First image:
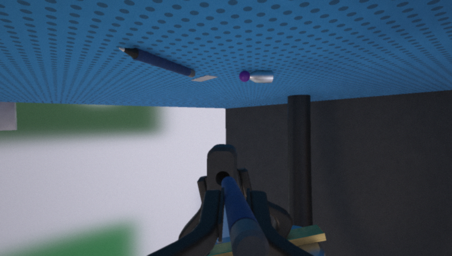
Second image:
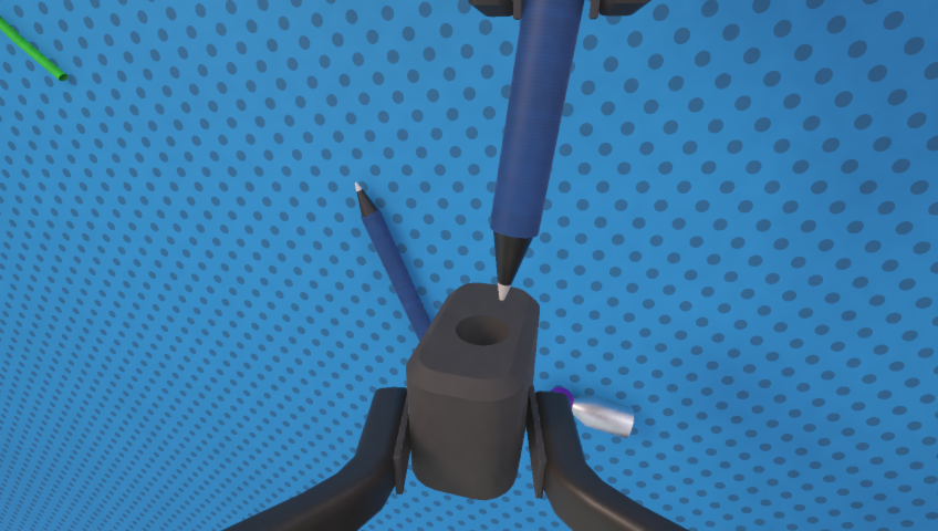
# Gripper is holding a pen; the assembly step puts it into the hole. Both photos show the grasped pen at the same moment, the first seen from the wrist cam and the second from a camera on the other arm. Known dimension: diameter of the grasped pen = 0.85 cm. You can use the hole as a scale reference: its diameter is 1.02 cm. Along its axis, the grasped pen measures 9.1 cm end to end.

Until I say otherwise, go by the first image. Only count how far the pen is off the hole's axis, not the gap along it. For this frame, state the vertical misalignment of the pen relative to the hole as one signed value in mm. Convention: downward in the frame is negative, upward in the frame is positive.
+0.9 mm

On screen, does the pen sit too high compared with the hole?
Yes

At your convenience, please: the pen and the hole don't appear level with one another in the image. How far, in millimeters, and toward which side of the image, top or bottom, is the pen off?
Toward the top, 0.9 mm

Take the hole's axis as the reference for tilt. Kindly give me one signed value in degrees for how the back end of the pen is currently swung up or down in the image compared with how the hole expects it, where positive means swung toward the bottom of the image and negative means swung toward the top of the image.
-4.8°

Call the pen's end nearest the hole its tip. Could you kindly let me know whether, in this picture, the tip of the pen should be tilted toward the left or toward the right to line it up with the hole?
The tip should be tilted toward the right.

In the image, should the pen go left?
Yes

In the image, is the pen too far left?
No

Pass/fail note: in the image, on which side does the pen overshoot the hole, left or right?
Right
